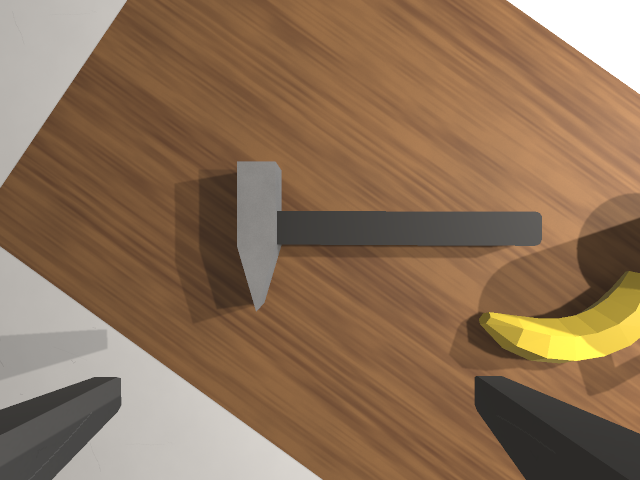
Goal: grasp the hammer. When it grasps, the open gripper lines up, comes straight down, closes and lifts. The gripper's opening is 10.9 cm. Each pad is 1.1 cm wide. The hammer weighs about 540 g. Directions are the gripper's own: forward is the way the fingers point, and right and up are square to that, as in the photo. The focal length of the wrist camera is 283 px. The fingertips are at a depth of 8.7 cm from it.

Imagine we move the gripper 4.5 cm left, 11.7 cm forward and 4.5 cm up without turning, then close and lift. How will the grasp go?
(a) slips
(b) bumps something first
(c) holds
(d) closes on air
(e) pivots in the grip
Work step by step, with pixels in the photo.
Open fingertips: (175, 240) and (325, 238)
Their height above the table: 2.3 cm
Way in: clear.
The fingers overlap it by 0.4 cm from their tips.
Width at the pads: 2.7 cm
Once gripped, the pads press on it head-on.
Weight: about 540 g
Center of mass: (275, 223), 1.6 cm horizontally from the middle of where it's gripped
The pads can hold that.
Answer: c

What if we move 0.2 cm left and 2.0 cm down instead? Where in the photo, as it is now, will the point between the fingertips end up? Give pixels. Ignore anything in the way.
(289, 455)

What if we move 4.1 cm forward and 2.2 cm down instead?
(305, 389)

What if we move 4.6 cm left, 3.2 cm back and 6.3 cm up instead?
(33, 161)

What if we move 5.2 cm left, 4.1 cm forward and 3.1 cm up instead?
(190, 275)

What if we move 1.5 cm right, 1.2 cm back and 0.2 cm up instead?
(346, 406)

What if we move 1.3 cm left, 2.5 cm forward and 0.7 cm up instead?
(270, 338)

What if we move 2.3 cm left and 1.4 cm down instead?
(221, 435)
